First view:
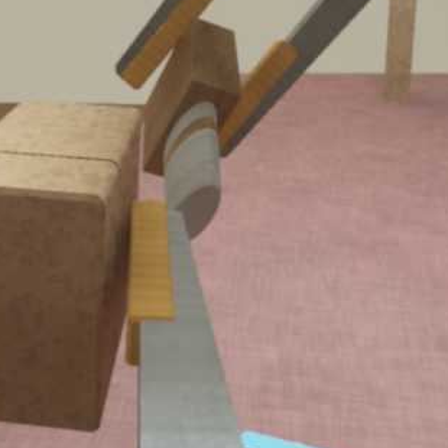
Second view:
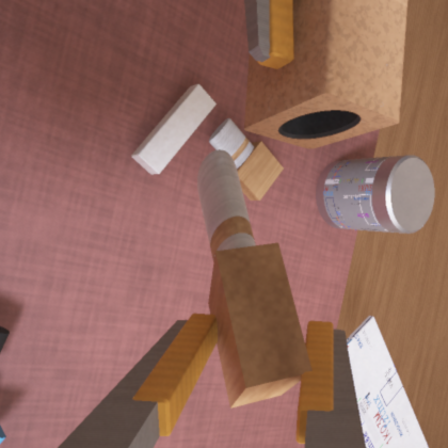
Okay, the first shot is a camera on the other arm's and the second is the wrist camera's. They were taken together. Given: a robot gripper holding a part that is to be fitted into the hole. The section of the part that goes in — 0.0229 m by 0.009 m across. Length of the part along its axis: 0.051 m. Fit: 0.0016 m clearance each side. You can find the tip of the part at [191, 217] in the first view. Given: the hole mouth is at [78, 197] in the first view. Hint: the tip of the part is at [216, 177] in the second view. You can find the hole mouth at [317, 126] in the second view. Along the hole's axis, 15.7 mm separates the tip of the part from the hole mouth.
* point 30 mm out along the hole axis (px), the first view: [105, 145]
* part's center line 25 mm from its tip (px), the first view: [189, 136]
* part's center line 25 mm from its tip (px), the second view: [239, 275]
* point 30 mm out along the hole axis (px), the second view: [308, 247]
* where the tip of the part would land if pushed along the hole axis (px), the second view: [220, 110]
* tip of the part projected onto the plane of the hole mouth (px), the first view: [188, 253]

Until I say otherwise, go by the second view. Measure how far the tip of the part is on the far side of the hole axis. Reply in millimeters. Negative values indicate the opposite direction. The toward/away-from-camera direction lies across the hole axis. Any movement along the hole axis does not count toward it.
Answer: -2.2

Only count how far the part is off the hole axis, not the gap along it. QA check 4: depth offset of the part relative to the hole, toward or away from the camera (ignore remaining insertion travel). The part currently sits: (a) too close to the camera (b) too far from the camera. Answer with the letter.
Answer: a

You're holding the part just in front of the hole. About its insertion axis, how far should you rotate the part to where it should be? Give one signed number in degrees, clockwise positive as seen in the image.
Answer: +20°

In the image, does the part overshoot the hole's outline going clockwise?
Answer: No.

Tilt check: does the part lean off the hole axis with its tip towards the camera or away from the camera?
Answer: away

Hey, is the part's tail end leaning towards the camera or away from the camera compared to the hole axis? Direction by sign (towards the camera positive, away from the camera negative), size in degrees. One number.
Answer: +19

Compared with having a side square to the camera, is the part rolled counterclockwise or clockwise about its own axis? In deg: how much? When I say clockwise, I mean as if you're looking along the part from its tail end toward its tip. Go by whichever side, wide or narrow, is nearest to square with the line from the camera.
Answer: 10° clockwise

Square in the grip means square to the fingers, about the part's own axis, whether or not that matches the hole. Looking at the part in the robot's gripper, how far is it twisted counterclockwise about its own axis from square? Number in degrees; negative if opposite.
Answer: -14

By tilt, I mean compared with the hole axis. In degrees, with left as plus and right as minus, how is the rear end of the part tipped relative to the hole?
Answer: -17°

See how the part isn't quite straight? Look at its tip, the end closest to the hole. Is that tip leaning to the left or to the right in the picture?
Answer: Left

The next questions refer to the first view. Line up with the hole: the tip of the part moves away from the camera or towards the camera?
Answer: towards

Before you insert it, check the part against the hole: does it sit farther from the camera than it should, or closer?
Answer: Farther

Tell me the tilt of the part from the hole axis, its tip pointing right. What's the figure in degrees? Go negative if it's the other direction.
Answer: +10

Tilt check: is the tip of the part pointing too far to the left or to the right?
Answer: right
